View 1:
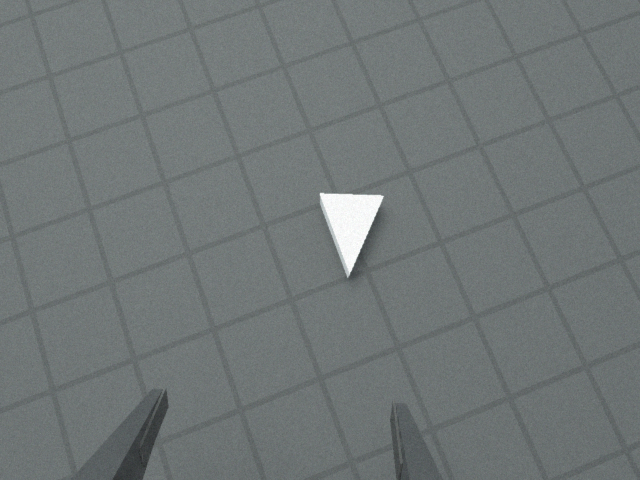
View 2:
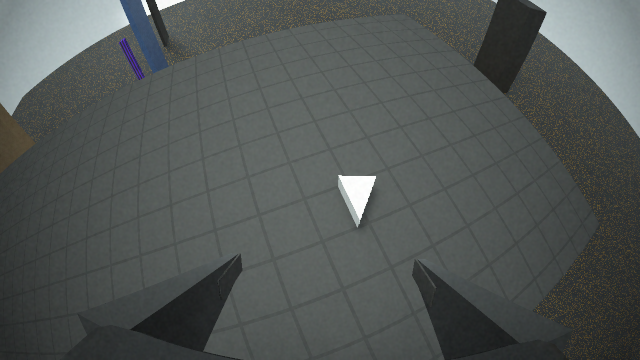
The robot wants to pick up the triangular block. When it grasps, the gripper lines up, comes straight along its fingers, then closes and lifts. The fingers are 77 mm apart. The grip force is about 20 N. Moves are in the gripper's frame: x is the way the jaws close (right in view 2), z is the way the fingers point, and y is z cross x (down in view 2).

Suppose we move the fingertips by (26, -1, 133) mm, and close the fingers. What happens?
It's held firmly, and lifts cleanly.

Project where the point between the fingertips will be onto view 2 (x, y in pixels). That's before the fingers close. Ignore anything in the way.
(357, 198)

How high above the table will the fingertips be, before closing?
10 mm

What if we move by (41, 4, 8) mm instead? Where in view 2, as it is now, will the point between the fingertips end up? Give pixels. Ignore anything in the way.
(413, 267)

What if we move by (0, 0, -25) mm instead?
(326, 301)

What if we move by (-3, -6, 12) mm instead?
(321, 244)

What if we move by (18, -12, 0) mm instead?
(371, 243)
